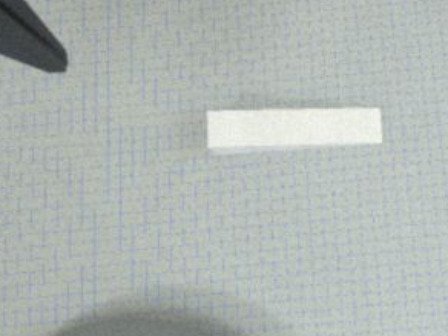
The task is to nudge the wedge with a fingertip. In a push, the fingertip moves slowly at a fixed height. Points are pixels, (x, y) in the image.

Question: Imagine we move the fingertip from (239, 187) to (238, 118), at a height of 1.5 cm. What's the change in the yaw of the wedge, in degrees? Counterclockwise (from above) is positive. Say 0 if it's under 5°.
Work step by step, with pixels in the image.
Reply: In the image, it goes mostly up.
The center of mass is at (276, 130).
The push's line passes left of the center of mass.
Pushing up, left of the center of mass, turns it clockwise.
Answer: -22
